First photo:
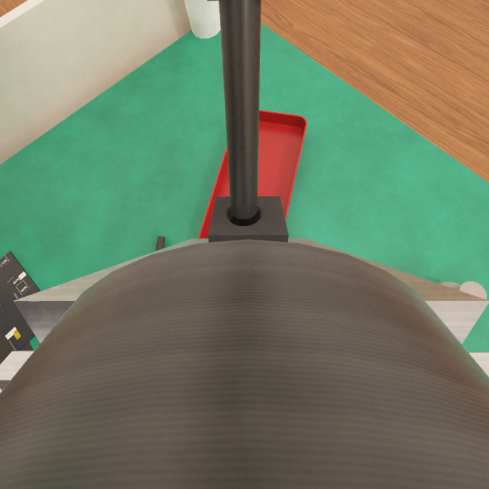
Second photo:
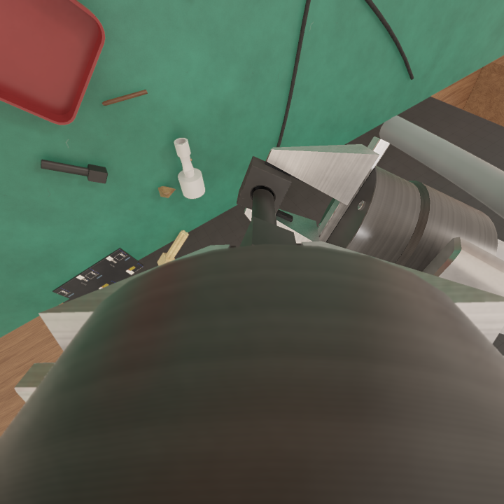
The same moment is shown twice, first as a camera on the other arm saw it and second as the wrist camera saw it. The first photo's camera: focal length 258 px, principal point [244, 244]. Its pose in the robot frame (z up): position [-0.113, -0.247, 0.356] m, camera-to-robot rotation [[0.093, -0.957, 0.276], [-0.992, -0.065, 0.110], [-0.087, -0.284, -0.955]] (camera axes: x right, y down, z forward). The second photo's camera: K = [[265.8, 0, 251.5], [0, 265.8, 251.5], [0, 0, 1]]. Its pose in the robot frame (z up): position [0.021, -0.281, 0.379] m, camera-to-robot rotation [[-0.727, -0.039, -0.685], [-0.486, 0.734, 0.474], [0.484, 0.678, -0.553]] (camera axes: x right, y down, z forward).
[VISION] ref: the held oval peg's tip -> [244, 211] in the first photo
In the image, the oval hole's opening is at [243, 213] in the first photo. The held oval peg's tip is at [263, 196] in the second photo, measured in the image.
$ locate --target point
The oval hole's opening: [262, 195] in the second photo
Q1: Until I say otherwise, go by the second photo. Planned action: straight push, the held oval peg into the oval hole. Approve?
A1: Yes. It's lined up and straight, so guide it straight in.
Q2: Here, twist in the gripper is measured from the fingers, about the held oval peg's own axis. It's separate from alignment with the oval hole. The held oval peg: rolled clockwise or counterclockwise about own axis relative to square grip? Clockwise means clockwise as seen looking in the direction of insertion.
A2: clockwise
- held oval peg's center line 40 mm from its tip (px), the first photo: [240, 50]
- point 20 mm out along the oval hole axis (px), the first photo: [242, 148]
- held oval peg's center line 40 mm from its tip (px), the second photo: [264, 230]
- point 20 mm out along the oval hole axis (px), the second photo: [263, 210]
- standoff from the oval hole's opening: 0.1 cm
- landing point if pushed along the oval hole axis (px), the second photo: [263, 195]
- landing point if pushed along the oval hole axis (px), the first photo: [244, 213]
